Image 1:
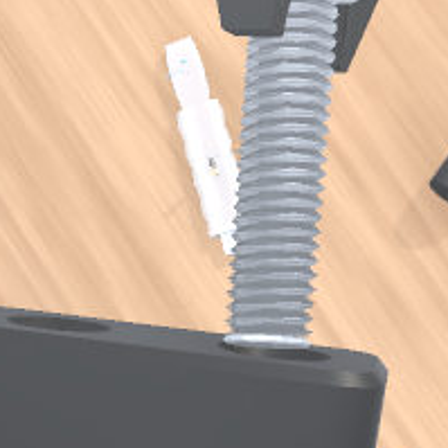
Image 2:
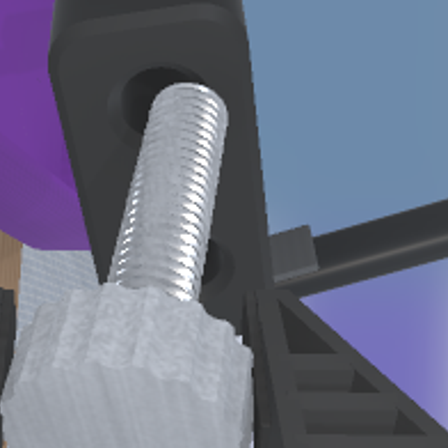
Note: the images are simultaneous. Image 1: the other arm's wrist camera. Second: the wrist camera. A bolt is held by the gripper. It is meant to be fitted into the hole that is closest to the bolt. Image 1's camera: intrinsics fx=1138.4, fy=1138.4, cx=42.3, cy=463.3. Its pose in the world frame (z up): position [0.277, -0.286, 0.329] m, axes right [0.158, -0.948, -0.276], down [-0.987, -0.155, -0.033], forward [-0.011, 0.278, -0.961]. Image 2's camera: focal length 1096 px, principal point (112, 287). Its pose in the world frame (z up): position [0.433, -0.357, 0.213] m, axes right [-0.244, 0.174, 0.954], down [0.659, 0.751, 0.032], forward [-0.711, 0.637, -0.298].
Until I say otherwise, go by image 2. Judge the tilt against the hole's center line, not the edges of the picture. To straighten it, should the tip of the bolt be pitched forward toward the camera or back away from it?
The tip should be pitched back away from the camera.
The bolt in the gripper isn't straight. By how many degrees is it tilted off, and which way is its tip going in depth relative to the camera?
5°, tip toward the camera
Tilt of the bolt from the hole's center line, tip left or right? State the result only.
Right
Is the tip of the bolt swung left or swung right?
It's swung right.
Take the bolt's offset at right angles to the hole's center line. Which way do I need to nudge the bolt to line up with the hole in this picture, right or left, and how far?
Left, 4.4 mm
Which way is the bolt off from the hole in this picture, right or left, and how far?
Right, 4.4 mm
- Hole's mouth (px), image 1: (273, 351)
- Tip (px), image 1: (266, 345)
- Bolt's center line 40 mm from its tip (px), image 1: (290, 45)
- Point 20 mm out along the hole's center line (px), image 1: (294, 203)
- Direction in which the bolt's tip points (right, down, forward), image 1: [-0.07, 1.00, 0.05]
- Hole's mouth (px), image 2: (160, 109)
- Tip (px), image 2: (189, 113)
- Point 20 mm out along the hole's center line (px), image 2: (162, 186)
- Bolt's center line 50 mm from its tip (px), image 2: (136, 368)
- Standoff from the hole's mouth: 0.12 cm
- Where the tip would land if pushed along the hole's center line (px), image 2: (189, 109)
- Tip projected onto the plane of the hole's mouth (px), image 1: (265, 353)
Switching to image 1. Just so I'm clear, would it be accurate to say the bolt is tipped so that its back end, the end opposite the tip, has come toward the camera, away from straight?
No
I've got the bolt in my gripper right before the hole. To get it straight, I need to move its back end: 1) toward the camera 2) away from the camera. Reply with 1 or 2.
1
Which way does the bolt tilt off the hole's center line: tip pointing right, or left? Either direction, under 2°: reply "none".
Right
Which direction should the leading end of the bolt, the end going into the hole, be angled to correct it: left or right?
left
